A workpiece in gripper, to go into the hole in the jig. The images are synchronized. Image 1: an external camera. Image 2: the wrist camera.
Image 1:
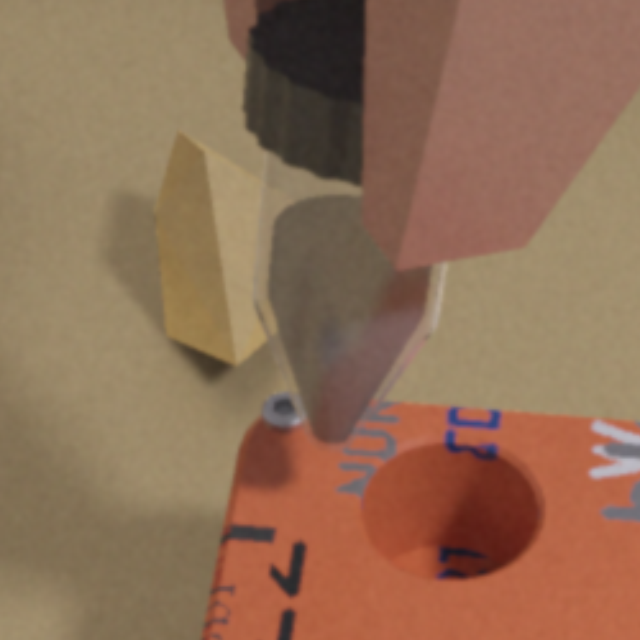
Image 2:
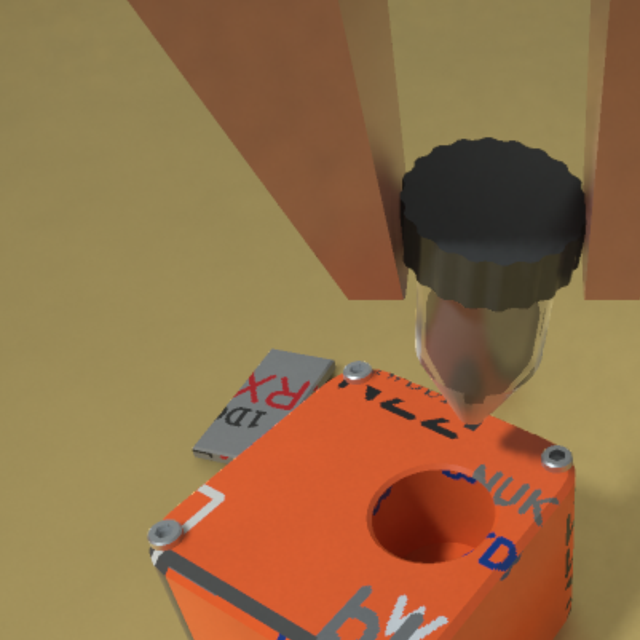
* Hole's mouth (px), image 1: (450, 505)
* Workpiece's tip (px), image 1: (329, 438)
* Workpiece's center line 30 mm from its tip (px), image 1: (355, 223)
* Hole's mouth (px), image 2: (433, 511)
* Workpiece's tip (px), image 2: (471, 413)
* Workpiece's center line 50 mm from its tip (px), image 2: (495, 203)
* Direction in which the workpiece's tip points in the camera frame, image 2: [-0.12, 0.60, 0.79]
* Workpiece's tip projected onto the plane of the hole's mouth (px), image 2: (475, 459)
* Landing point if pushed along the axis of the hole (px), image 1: (331, 502)

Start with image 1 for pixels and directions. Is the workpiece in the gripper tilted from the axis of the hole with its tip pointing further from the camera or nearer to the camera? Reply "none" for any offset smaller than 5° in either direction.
Nearer
